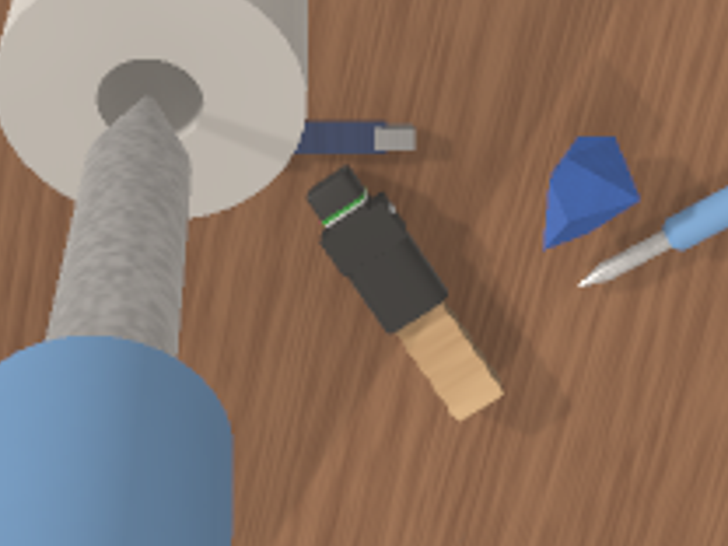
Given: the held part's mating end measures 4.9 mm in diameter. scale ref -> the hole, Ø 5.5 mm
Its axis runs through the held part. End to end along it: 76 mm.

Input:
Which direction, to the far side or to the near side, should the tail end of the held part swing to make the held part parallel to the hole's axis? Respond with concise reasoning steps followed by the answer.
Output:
If it were straight, the held part would be seen about 37° from end-on
It's seen about 25° from end-on
Its tail end leans 37 - 25 = 12° to the near side, so its tip points to the far side
Answer: far side
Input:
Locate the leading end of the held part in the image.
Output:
(148, 102)
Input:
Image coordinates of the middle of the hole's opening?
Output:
(150, 103)
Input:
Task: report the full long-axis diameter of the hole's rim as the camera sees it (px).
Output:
108 px
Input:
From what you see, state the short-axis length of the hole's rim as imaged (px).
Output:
85 px
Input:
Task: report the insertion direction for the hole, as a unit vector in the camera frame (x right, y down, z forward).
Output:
[0.01, -0.66, 0.75]
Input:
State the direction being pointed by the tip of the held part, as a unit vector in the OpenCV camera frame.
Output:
[-0.03, -0.50, 0.87]
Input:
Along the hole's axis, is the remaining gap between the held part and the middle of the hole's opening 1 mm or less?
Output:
yes
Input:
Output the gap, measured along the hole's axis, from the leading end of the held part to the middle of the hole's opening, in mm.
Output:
0.2 mm
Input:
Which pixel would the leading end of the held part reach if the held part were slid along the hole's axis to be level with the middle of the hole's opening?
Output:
(148, 100)
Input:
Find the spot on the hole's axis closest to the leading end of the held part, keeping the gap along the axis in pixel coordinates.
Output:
(150, 105)
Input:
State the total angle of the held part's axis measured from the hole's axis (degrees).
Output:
12°
